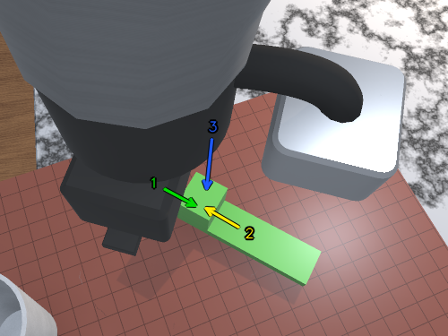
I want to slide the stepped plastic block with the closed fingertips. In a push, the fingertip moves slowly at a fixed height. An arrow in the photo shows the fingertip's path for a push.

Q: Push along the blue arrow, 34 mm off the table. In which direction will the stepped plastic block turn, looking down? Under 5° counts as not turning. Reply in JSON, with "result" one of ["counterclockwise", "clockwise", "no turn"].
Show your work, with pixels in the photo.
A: The push goes from (211, 139) to (206, 188).
In the photo, it goes mostly down.
The center of mass is at (229, 221). Projected to the push's height, it's at (231, 214).
The push's line passes left of the center of mass.
Pushing down, left of the center of mass, turns it counterclockwise.
Answer: {"result": "counterclockwise"}
